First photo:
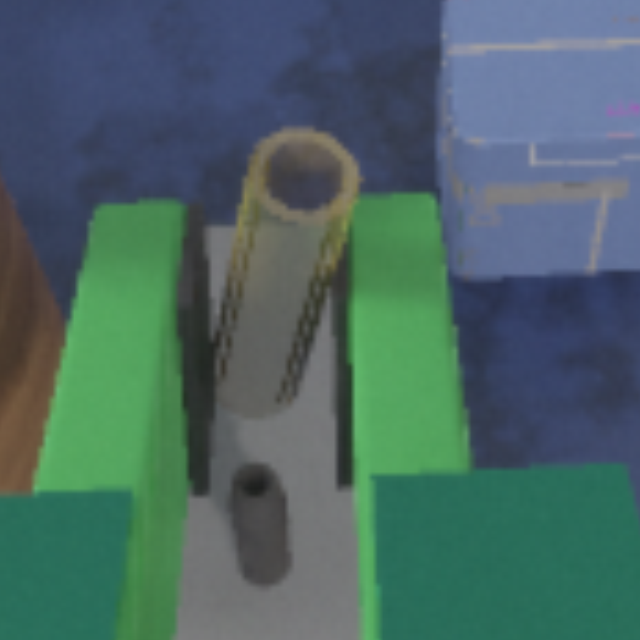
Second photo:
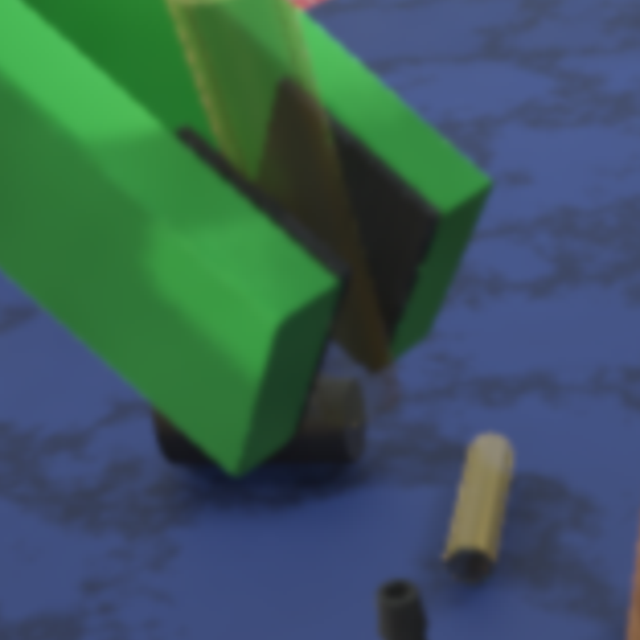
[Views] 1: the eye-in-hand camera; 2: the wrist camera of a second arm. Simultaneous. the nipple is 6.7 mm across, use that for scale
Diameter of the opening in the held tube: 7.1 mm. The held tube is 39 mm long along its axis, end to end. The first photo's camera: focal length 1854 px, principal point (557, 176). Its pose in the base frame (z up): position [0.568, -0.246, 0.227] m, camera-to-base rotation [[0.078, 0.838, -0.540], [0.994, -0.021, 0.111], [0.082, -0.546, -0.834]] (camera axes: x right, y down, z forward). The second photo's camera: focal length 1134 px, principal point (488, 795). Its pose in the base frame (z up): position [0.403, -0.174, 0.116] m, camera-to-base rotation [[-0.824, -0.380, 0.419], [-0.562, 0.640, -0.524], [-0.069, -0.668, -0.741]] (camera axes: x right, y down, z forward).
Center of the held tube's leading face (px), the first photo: (254, 377)
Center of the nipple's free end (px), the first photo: (255, 483)
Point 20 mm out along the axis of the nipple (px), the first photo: (244, 405)
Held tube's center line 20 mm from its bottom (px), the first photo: (277, 283)
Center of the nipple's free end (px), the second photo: (397, 591)
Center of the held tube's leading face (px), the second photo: (357, 399)
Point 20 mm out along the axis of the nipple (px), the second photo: (373, 446)
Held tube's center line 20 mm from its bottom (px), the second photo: (299, 215)
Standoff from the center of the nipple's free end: 0.0263 m
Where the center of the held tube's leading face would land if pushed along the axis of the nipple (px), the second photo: (390, 597)
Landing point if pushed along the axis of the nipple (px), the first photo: (267, 482)
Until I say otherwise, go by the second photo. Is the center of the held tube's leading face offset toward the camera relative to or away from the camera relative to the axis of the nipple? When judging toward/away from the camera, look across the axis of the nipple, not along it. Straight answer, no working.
Toward
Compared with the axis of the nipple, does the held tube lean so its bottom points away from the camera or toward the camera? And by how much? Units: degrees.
6 degrees away
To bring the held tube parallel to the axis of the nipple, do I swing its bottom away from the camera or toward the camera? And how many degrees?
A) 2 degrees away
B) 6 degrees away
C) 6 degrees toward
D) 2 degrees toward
C
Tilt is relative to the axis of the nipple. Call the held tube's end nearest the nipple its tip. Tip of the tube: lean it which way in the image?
Left
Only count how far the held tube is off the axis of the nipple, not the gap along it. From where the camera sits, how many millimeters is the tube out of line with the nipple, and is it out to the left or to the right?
0.9 mm, to the left
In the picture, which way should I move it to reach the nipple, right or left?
right
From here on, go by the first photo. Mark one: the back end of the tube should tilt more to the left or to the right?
left
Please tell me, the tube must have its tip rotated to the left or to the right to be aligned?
To the right.
